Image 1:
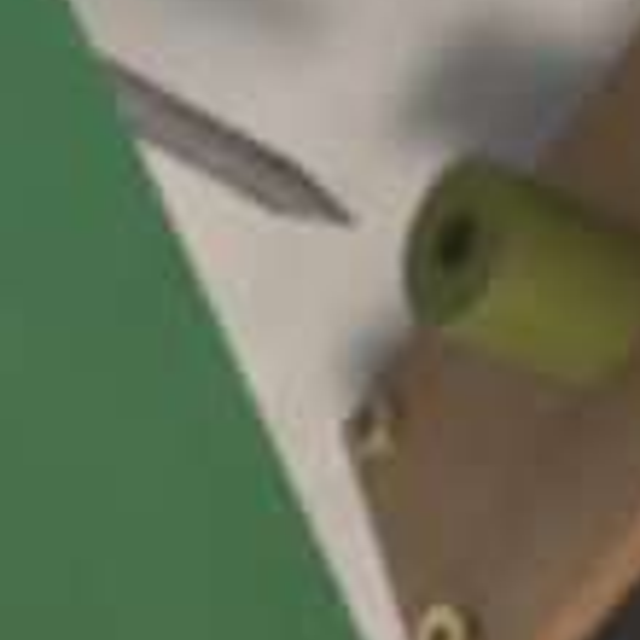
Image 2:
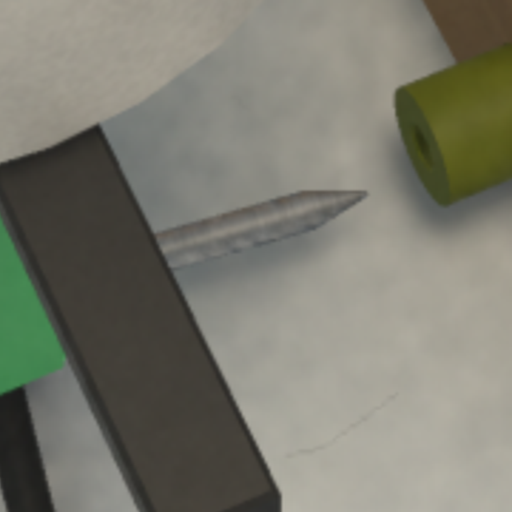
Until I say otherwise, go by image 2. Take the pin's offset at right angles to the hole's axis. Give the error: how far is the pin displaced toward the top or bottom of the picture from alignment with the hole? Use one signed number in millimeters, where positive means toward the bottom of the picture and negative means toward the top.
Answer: +2.4 mm

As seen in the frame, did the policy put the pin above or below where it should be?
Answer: Below

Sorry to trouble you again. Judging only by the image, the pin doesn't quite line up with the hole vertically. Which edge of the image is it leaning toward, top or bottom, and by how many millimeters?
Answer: Bottom, 2.4 mm

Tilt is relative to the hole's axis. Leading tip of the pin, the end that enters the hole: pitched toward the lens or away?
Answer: Toward the lens

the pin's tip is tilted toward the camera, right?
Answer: yes

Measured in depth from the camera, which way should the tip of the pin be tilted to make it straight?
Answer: Away from the camera

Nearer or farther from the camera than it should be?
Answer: nearer

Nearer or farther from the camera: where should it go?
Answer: farther

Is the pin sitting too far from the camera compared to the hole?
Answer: No

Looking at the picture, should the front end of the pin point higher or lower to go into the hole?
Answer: higher
